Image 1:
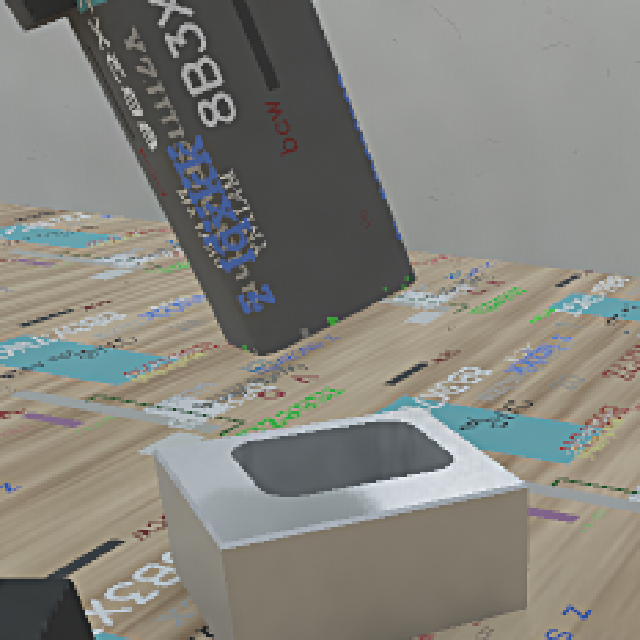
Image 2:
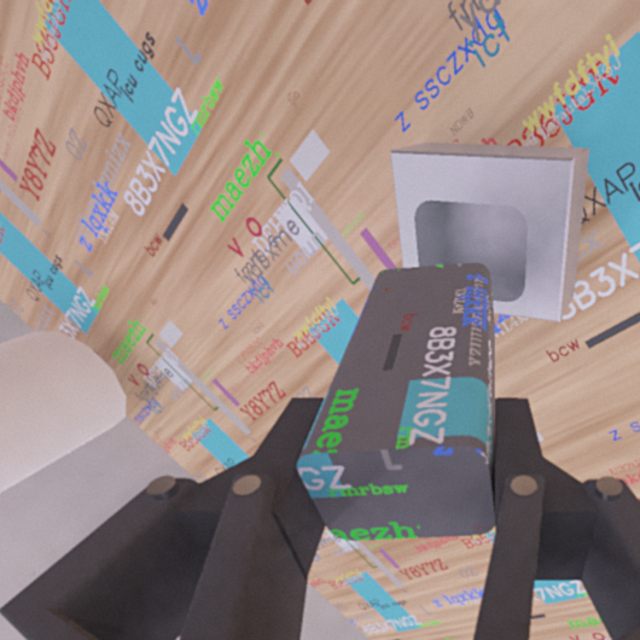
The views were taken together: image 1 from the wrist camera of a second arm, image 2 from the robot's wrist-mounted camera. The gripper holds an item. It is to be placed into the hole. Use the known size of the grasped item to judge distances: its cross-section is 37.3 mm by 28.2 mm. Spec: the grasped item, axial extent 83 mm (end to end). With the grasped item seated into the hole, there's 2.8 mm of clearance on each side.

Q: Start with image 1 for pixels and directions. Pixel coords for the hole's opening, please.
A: [343, 455]
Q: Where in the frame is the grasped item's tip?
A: [321, 310]
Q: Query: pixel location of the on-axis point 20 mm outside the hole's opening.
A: [335, 363]
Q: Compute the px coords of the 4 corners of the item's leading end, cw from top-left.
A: [222, 341], [368, 269], [424, 278], [265, 359]
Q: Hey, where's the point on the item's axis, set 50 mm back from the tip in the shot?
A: [206, 48]
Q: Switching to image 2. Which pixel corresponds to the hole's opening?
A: [469, 253]
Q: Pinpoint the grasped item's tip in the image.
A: [437, 306]
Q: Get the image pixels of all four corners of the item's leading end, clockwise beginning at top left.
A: [372, 269], [489, 261], [496, 339], [391, 346]
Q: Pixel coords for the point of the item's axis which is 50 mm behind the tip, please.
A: [420, 399]
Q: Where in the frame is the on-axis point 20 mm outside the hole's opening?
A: [448, 269]
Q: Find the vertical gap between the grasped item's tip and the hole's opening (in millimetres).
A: 28 mm
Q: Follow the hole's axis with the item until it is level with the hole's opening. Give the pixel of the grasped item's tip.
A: [467, 280]
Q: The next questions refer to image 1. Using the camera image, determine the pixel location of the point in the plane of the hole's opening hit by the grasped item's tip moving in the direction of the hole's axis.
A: [332, 439]
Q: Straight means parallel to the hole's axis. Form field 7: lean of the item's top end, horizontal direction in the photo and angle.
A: Left, 19°
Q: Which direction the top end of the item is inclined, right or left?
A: It is inclined to the left.
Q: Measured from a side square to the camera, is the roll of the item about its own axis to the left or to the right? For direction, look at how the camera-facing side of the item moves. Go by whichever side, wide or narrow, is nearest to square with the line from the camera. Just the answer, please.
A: Right
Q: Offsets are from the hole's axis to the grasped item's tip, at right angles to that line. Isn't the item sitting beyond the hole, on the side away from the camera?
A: Yes
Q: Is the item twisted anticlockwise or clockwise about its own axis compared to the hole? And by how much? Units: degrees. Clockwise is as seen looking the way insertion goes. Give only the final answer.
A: Anticlockwise, 3°
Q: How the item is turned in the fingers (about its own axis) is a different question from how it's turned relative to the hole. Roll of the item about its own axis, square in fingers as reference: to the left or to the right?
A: Right
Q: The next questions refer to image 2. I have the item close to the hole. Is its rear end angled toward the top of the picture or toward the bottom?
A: Bottom
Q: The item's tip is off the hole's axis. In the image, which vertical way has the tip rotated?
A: Up
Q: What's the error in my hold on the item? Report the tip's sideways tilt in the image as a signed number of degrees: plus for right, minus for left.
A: -18°
